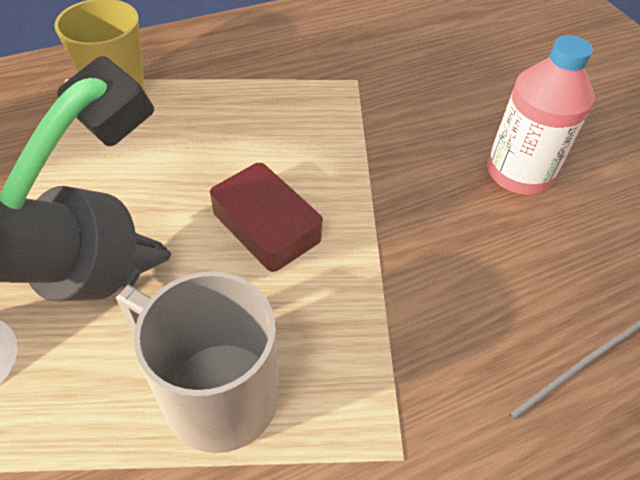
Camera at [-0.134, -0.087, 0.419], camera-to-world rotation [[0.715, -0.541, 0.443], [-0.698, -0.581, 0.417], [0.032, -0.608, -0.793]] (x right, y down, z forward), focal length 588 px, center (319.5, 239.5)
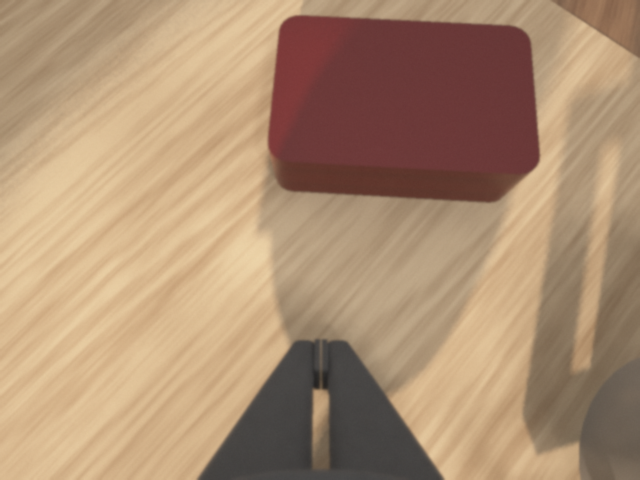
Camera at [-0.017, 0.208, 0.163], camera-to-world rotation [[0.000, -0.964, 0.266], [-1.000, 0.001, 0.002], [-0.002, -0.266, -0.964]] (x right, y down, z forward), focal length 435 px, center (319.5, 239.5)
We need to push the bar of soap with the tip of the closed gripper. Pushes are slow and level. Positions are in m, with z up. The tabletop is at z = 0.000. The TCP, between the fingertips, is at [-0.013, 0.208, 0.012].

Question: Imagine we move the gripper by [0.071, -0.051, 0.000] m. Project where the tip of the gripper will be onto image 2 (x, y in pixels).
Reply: [456, 156]

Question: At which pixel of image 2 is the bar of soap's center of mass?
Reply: [397, 111]

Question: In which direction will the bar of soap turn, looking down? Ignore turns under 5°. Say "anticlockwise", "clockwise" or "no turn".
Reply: anticlockwise

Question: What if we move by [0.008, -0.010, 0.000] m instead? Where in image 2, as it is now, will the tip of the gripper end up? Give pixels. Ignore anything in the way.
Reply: [350, 324]
